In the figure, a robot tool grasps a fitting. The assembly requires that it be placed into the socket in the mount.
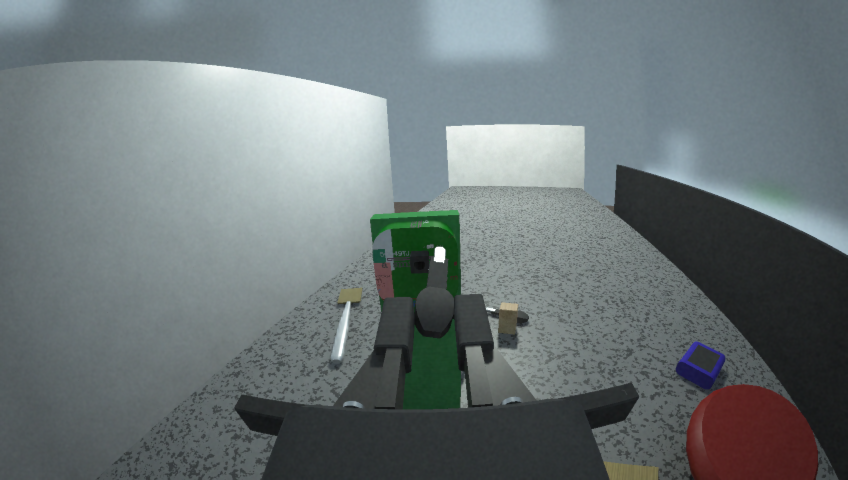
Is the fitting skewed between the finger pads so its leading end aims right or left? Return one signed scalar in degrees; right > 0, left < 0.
4.6

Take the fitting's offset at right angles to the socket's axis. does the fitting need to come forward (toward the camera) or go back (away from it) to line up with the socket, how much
back, 9.2 mm

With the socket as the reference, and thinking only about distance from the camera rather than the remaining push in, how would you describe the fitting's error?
Closer to the camera than the target

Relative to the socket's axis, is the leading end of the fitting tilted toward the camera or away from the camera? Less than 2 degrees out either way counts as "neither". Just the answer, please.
Toward

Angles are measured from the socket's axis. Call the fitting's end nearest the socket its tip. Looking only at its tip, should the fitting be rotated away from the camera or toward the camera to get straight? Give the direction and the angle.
Away from the camera, 15.1°

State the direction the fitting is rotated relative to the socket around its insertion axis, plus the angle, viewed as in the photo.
clockwise, 10.5°

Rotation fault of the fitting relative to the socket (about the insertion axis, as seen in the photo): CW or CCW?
CW

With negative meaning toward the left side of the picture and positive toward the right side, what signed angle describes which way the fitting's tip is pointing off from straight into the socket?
+3.4°
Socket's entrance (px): [419, 264]
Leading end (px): [440, 248]
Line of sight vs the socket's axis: 22.6 degrees
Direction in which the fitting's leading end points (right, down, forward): [0.09, -0.54, 0.84]
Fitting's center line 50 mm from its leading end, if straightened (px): [443, 298]
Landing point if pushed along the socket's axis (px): [440, 247]
